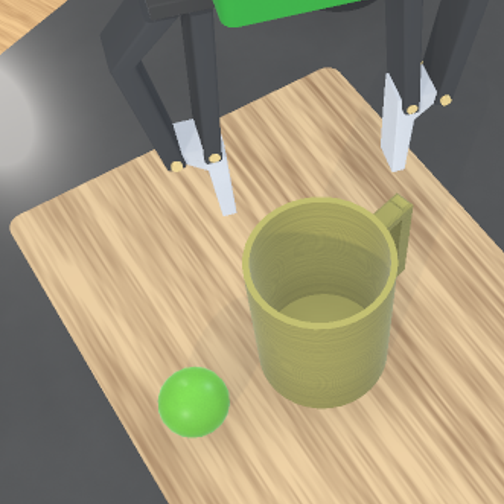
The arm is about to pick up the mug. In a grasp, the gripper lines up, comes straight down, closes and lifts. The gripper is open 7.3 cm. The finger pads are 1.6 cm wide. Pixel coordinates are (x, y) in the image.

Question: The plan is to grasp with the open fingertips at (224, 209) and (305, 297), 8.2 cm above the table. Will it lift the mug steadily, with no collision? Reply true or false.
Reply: true
